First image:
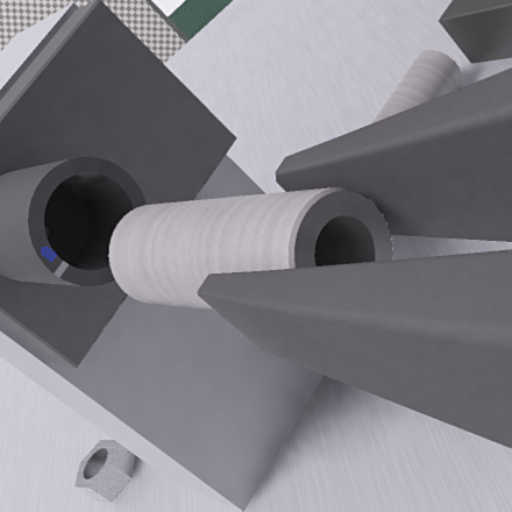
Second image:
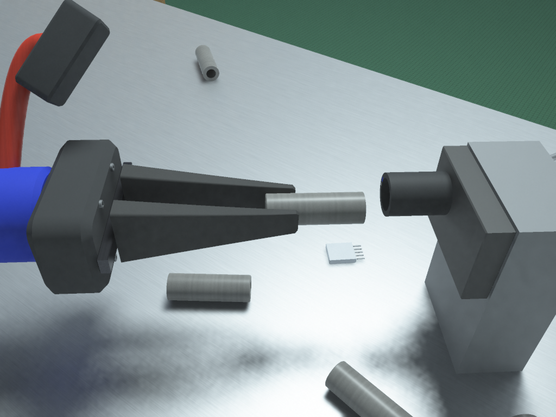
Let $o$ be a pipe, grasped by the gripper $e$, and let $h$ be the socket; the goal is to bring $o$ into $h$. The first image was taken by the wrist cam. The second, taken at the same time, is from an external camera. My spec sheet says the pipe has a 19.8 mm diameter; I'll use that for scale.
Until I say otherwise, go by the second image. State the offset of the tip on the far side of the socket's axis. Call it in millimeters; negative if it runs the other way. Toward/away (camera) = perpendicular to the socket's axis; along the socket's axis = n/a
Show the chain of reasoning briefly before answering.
The second image: tip at (362, 207), socket at (385, 194)
The first image: tip at (154, 253), socket at (90, 221)
Let g be the gap along the axis, d the offset away from the second image's camera, and s the offset downward in the second image
s ≈ 7.8 mm
In the second image it looks 13.8 mm out along the axis: 0.97 g + 0.25 d = 13.8
In the first image it looks 7.3 mm across the axis (down is positive): 1.0 d + 0.03 s = 7.3
Solving: g = 12.4 mm, d = 7.1 mm
=> 7.1
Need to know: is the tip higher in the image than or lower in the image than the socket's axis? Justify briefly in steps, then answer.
Tip at (362, 207), socket at (385, 194)
Gap along the axis ≈ 12.5 mm
Pushed straight in, it lands at (382, 207)
Its miss has a component of 12.8 px toward the bottom of the picture
Scale that way ≈ 1.64 px/mm
Offset = 12.8 / 1.64 = 7.8 mm
=> Lower
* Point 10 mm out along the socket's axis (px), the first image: (111, 220)
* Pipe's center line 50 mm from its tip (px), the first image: (305, 254)
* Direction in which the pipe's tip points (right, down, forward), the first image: [-0.57, 0.00, 0.82]
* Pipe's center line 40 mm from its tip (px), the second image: (297, 209)
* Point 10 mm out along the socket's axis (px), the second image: (368, 194)
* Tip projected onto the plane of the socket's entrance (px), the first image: (127, 253)
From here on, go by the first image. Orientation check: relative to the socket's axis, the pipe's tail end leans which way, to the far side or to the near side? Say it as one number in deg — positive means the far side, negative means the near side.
0
